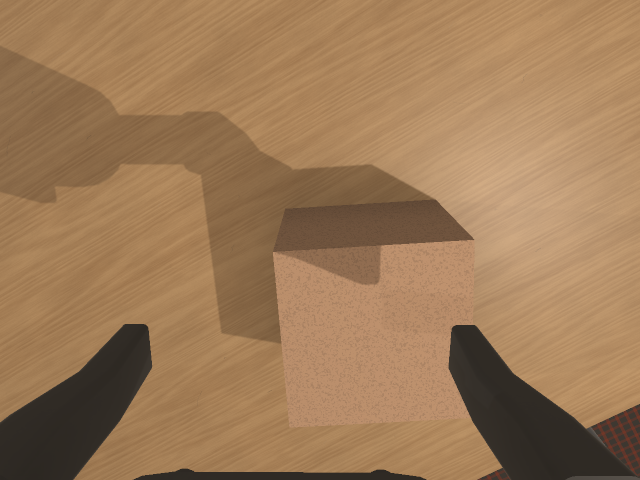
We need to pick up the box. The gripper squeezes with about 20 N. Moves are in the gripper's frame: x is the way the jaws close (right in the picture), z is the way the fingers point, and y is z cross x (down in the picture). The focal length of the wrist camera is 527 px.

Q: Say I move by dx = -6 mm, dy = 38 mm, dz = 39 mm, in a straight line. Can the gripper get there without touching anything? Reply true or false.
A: true
